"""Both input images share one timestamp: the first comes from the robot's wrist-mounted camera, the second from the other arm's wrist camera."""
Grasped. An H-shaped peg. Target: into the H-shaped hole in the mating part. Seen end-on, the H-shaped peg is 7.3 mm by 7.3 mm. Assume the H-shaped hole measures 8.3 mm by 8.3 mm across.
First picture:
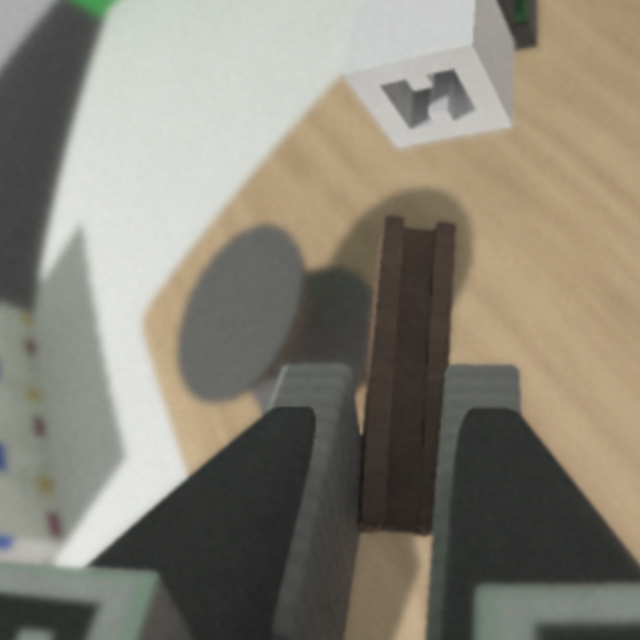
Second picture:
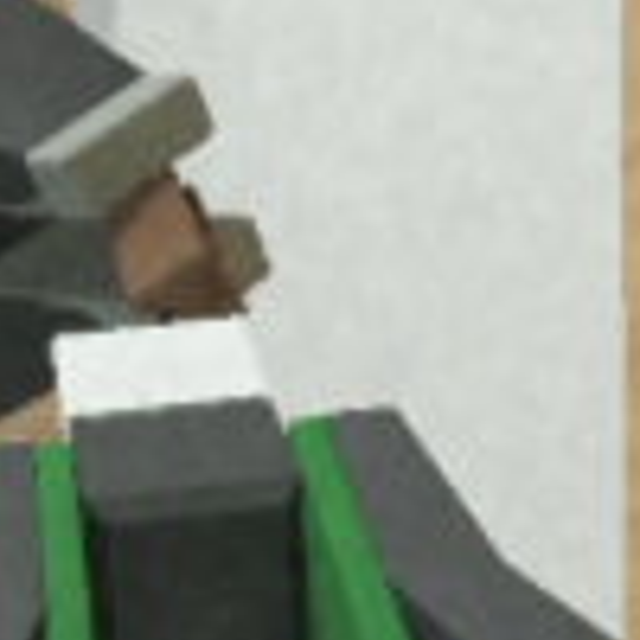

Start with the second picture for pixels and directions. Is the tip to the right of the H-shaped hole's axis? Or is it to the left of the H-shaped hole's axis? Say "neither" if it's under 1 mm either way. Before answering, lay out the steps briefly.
Tip at [190, 307], H-shaped hole at [152, 411]
Gap along the axis ≈ 13.8 mm
Pushed straight in, it lands at [213, 373]
Its miss has a component of 69.2 px right
Scale that way ≈ 13.03 px/mm
Offset = 69.2 / 13.03 = 5.3 mm
=> Right

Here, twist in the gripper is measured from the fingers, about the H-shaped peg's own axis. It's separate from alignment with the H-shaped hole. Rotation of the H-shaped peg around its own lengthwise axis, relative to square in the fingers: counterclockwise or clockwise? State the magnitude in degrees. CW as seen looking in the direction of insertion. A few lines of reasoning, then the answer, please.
Across its tip, its midline runs from [159, 329] to [221, 284]
Square in the fingers, that would run from [154, 322] to [226, 292]
So it's rolled about 14° clockwise
=> Clockwise, 14°

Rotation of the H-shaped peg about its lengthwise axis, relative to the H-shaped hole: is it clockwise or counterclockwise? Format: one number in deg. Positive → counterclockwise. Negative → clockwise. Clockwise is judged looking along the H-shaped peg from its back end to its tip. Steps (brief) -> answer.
Across its tip, its midline runs from [159, 329] to [221, 284]
Matched to the H-shaped hole, that would run from [151, 311] to [228, 303]
So it's rolled about 32° clockwise
=> -32

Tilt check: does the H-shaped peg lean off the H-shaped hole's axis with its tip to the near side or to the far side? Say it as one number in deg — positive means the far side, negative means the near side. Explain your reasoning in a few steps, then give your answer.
Tip at [190, 307]
30 mm back along its center line: [150, 192]
If it were straight, that would be at [150, 192]
The difference has a component of 0.0 px to the far side
At about 9.74 px/mm, that's 0.0 / 9.74 = 0.0 mm
Its back end leans asin(0.0 / 30) = 0° that way
=> 0

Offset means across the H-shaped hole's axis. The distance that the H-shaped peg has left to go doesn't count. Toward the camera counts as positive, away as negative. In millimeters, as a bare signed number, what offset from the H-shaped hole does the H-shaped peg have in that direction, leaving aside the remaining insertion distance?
1.6

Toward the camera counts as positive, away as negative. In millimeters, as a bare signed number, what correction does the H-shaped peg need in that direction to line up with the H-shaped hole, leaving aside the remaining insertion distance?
-1.6
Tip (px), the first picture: [415, 233]
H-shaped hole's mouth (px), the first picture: [430, 100]
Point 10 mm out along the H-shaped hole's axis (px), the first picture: [424, 174]
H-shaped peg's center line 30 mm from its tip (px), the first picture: [398, 519]
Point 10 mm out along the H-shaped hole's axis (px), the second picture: [139, 360]
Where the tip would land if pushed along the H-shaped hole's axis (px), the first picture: [424, 130]
